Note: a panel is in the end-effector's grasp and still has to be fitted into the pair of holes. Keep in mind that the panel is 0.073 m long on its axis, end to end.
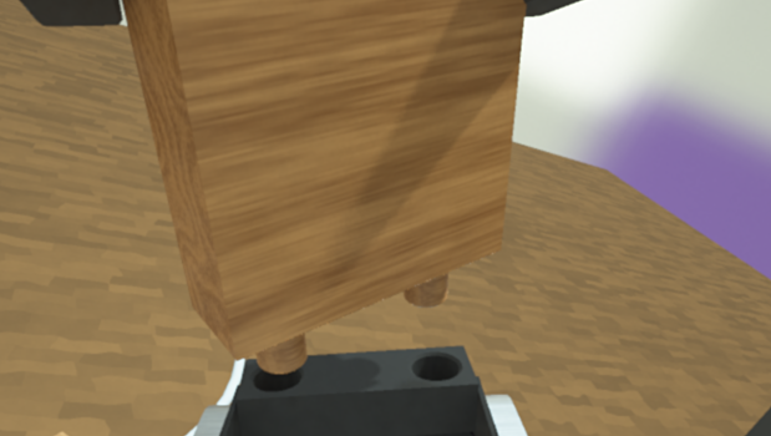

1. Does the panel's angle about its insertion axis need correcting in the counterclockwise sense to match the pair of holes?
No.
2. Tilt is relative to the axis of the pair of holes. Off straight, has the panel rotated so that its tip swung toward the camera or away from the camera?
Away from the camera
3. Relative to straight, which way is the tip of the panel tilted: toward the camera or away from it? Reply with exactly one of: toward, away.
away
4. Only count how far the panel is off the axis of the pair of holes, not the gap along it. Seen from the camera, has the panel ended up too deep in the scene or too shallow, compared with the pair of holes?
Too shallow
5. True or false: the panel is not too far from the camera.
True
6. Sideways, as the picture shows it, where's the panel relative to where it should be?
Too far right
